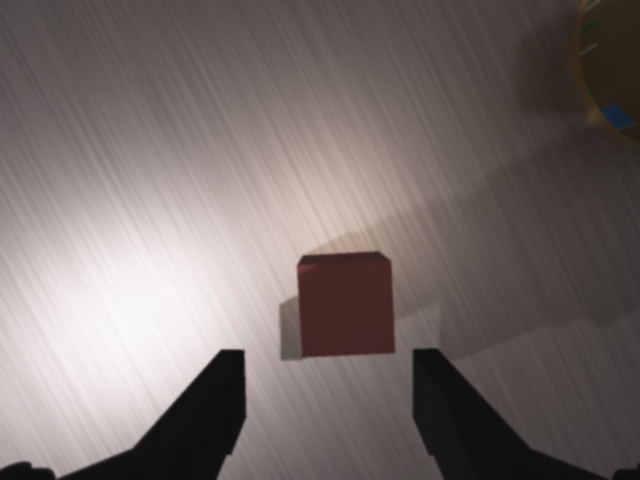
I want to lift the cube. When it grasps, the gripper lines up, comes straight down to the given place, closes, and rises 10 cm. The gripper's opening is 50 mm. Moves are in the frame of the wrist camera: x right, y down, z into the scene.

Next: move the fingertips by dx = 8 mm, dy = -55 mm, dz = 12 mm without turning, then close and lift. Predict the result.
The fingers miss it, and close on air.
